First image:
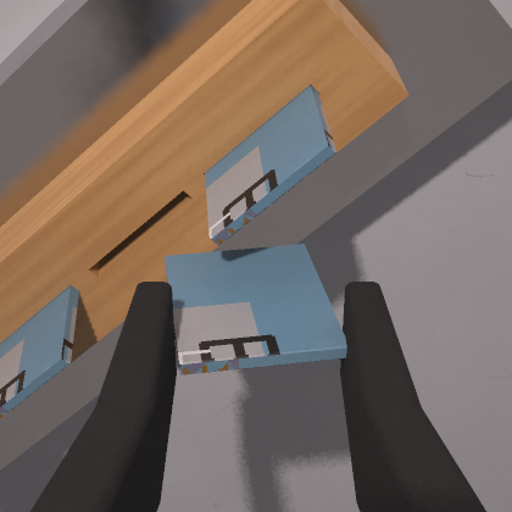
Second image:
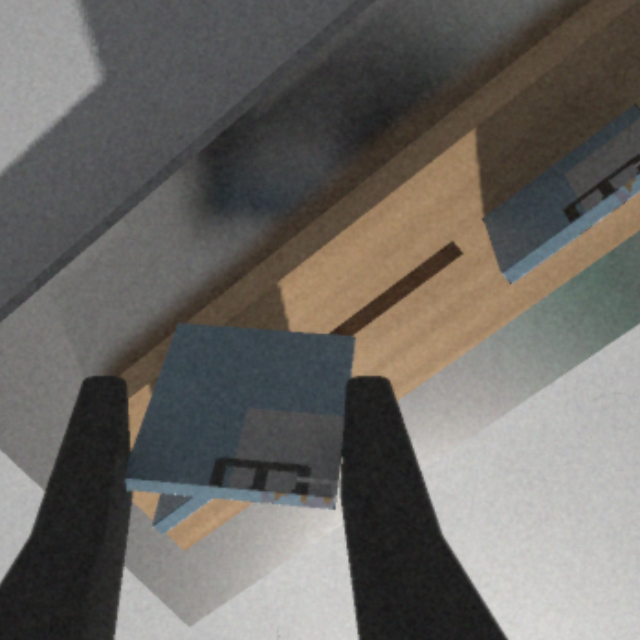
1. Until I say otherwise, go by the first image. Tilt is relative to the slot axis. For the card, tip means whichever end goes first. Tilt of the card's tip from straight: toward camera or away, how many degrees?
Away, 9°

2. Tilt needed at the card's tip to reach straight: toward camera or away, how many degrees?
Toward, 9°

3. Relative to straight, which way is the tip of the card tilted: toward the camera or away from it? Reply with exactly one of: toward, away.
away

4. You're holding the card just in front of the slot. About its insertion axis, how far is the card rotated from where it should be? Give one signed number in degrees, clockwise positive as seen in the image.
+42°

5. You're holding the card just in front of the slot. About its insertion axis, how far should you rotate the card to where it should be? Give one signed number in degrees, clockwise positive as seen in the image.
-42°

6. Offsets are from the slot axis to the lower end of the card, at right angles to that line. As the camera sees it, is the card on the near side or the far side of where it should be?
the near side

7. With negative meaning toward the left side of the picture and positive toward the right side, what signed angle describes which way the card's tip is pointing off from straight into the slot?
-4°

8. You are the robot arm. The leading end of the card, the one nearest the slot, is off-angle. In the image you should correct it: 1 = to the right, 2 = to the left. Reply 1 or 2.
1

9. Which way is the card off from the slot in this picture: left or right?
right

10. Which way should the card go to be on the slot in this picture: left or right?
left
